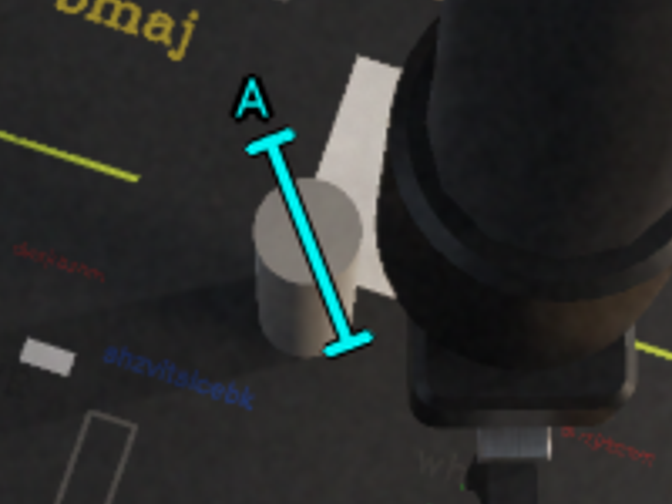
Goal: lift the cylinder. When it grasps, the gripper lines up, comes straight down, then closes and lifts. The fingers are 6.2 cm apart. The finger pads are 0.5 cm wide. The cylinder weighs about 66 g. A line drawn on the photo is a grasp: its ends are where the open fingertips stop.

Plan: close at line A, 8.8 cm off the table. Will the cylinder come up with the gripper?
Yes
